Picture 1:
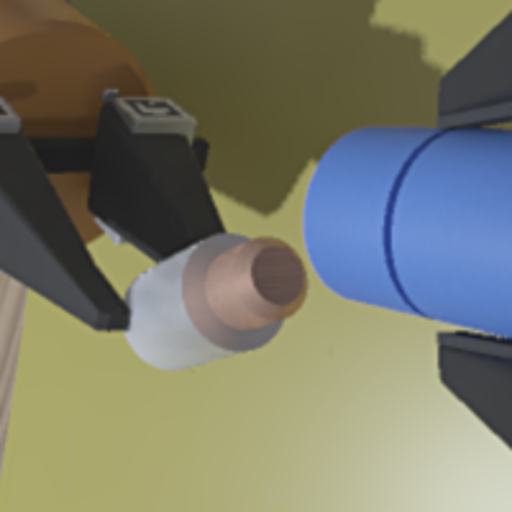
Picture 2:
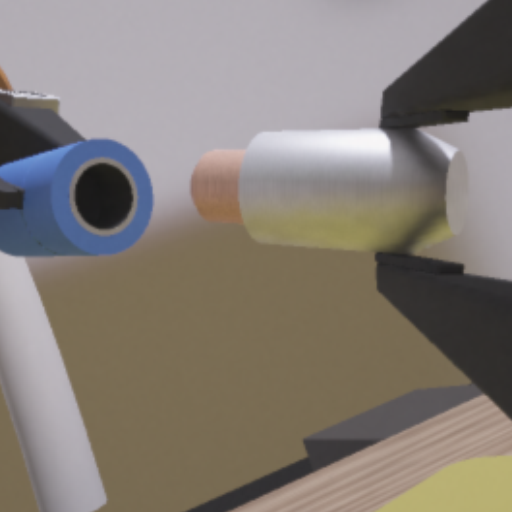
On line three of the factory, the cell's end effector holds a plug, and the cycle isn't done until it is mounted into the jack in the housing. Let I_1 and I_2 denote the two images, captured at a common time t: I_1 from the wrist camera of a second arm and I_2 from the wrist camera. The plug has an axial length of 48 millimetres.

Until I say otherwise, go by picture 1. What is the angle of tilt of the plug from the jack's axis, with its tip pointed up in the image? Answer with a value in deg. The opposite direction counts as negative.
+19
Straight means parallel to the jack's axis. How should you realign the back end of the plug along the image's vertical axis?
Tilt it up
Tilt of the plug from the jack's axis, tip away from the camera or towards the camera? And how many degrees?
towards, 10°
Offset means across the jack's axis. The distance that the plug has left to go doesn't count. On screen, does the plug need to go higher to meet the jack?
Yes
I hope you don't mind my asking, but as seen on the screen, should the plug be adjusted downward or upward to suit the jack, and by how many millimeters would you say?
Upward, 11.4 mm
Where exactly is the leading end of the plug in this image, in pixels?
(277, 275)
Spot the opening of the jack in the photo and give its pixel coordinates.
(371, 214)
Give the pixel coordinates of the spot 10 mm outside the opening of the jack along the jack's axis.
(324, 208)
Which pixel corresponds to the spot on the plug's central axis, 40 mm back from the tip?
(172, 316)
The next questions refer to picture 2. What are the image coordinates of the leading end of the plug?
(203, 186)
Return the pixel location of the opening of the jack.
(104, 196)
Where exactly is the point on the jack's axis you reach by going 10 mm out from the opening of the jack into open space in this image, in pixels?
(128, 192)
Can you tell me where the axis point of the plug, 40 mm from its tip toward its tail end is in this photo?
(406, 191)
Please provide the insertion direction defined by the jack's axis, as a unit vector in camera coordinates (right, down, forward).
[-0.54, 0.08, 0.84]
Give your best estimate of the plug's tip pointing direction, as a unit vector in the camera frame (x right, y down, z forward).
[-0.80, -0.03, 0.60]
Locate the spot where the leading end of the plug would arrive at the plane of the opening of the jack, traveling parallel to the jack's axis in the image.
(149, 194)
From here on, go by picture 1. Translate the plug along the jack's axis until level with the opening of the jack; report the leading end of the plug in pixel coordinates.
(365, 295)
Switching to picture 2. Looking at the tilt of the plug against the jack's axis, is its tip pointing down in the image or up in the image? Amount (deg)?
up, 8°
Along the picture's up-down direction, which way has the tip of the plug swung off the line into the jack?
Upward
